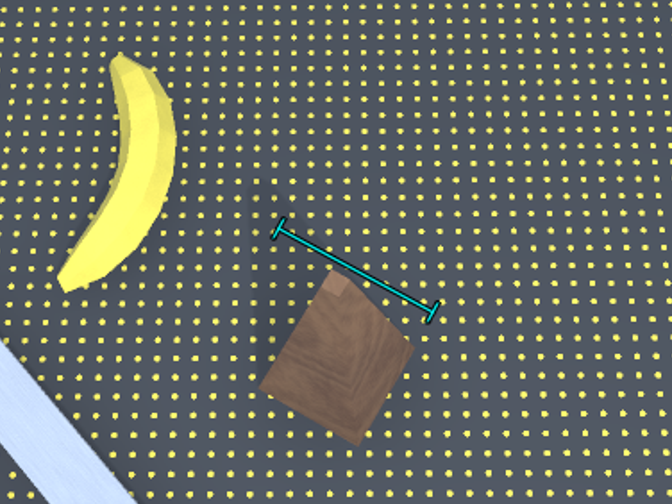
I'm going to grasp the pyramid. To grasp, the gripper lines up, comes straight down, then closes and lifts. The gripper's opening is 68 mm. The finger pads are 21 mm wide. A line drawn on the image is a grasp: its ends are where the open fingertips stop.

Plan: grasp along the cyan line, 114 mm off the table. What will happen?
It's held firmly, and lifts cleanly.
